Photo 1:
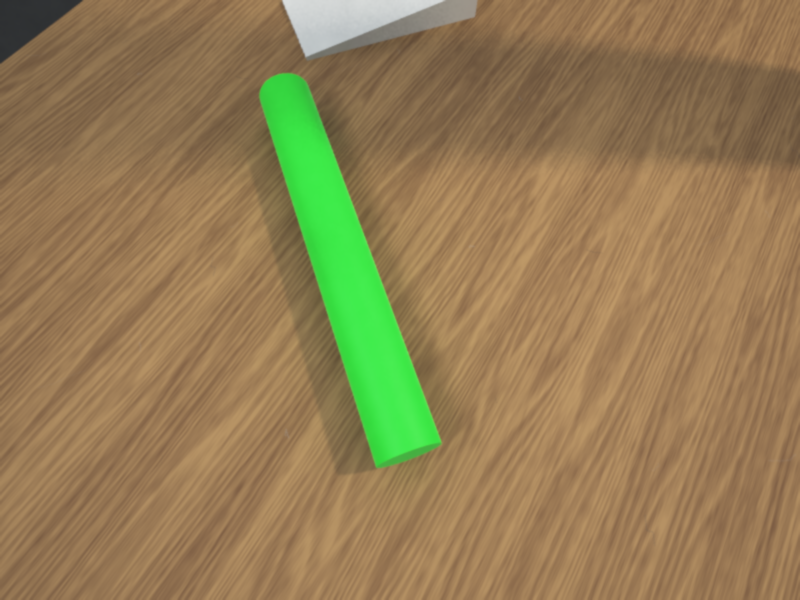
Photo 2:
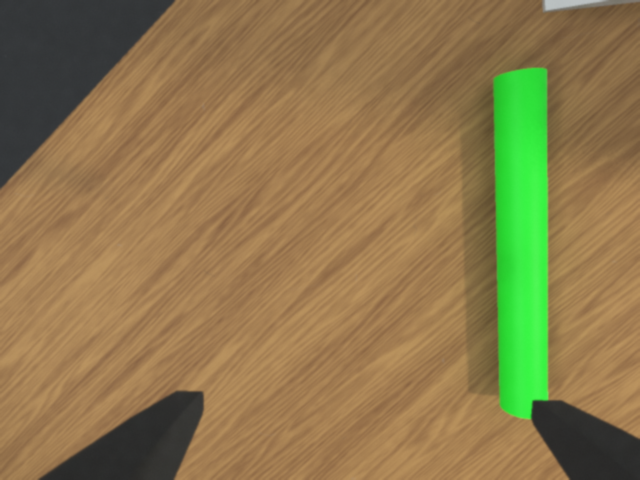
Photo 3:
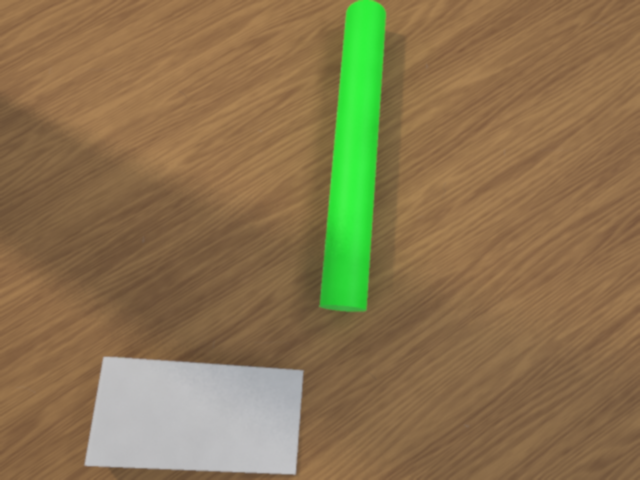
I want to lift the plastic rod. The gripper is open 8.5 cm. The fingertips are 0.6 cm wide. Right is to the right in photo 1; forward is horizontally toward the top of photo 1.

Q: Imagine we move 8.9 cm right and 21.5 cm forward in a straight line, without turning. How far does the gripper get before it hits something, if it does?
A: All the way
